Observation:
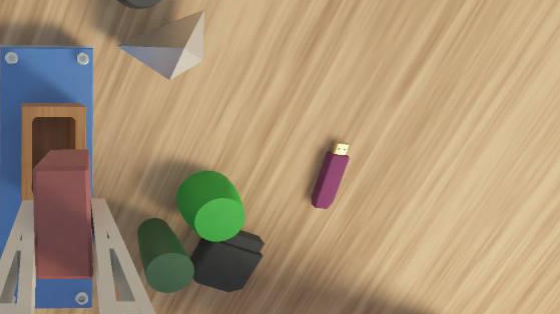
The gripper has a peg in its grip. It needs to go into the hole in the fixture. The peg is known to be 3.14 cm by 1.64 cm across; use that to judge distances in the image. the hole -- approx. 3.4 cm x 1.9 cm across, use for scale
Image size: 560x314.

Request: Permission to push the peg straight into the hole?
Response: Not yet. Swing the peg's back end 8° to the right and 3° toward the bottom of the picture, pivoting on its tip. Twist it 2° clockwise, as seen from its back end. Shift the peg 5.8 mm to the left and 11.0 mm toward the top of the picture. Then slide it straight in.

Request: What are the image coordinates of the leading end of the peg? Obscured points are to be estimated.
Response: (70, 188)

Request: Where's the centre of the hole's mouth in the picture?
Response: (53, 155)

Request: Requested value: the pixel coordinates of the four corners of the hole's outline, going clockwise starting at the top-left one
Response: (32, 116), (75, 116), (75, 195), (31, 195)

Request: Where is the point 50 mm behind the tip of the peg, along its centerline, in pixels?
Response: (64, 215)

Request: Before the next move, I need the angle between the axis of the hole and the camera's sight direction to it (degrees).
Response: 10°

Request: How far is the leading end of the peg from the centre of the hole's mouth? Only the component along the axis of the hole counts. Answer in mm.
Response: Unclear when looking along the axis: about 9 to 32 mm. A look from the side would settle it.

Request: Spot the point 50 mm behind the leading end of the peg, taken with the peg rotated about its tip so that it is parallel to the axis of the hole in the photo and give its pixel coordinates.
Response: (86, 225)
